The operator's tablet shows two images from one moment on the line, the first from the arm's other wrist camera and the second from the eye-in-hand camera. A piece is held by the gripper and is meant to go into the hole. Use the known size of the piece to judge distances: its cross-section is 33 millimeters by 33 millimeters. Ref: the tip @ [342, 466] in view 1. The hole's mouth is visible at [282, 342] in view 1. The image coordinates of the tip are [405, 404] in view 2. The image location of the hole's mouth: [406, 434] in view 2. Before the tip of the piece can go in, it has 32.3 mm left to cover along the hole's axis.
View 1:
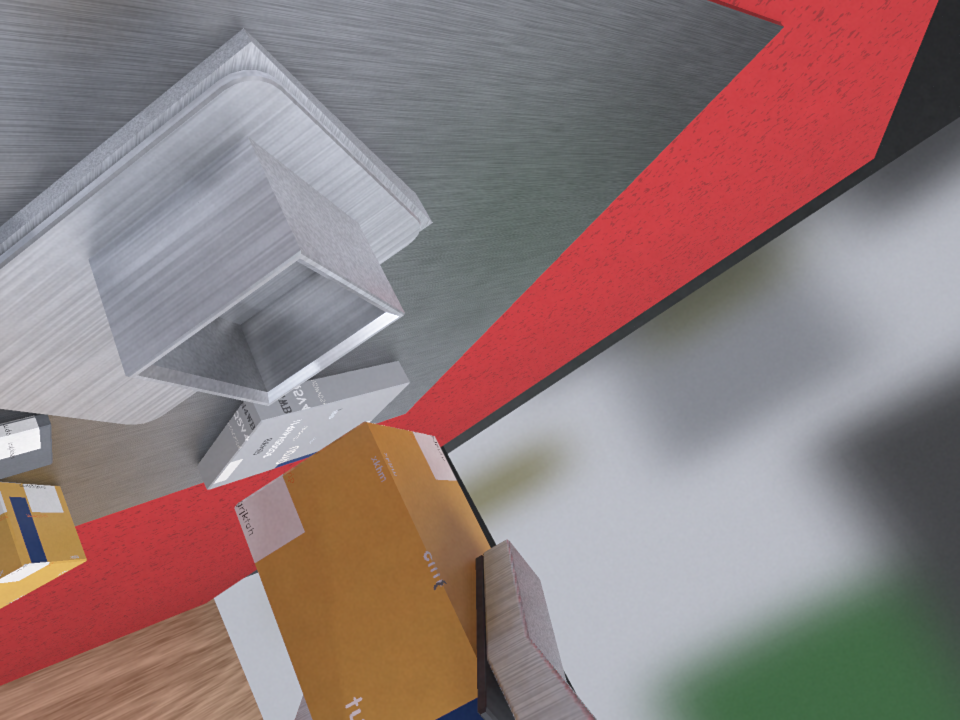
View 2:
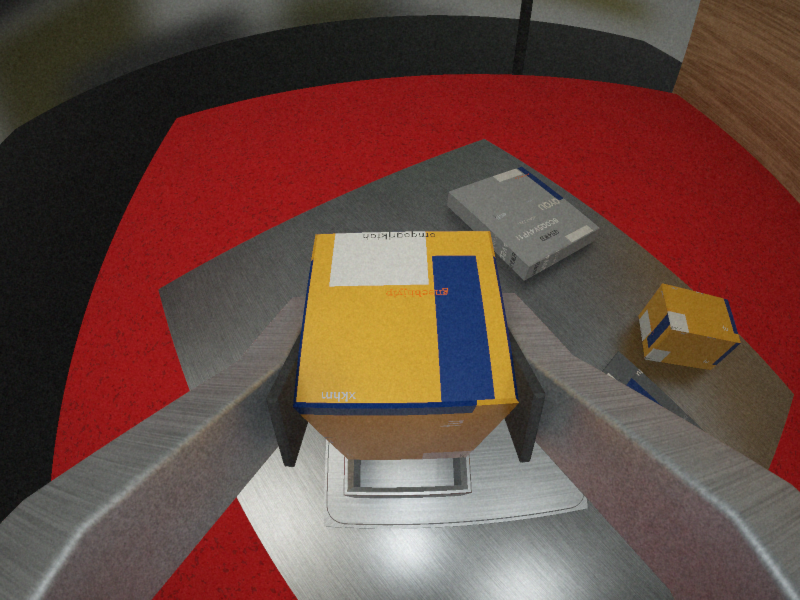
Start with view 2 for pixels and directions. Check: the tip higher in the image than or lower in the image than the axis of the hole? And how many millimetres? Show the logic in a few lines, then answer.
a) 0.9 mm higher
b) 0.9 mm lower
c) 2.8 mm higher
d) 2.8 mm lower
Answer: Tip at [405, 404], hole at [406, 434]
Gap along the axis ≈ 32.3 mm
Pushed straight in, it lands at [406, 427]
Its miss has a component of 7.3 px up in the image
Scale that way ≈ 2.59 px/mm
Offset = 7.3 / 2.59 = 2.8 mm
Answer: c
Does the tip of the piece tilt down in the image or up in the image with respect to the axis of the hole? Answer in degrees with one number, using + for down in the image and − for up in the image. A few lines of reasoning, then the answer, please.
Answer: Tip at [405, 404]
50 mm back along its center line: [404, 324]
If it were straight, that would be at [405, 326]
The difference has a component of 1.9 px up in the image
At about 5.11 px/mm, that's 1.9 / 5.11 = 0.4 mm
Its back end leans asin(0.4 / 50) = 0° that way
Answer: 0
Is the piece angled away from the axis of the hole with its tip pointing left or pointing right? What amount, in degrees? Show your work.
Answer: Tip at [405, 404]
50 mm back along its center line: [404, 324]
If it were straight, that would be at [405, 326]
The difference has a component of 1.1 px left
At about 5.76 px/mm, that's 1.1 / 5.76 = 0.2 mm
Its back end leans asin(0.2 / 50) = 0° that way
Answer: 0 deg
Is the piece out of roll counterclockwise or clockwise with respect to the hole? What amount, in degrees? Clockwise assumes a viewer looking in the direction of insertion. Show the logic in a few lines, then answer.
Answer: Across its tip, its midline runs from [352, 404] to [459, 402]
Matched to the hole, that would run from [352, 404] to [459, 402]
So it's rolled about 0°
Answer: 0 deg
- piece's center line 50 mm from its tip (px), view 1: [443, 695]
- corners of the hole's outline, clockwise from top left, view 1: [151, 371], [298, 267], [389, 318], [270, 398]
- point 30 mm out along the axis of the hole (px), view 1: [330, 456]
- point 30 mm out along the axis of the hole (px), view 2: [406, 415]
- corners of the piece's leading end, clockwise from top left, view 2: [354, 355], [456, 353], [463, 455], [350, 457]
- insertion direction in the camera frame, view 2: [0.00, 0.53, 0.85]
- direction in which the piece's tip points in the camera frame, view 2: [0.00, 0.53, 0.85]
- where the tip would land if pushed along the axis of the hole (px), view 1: [289, 345]
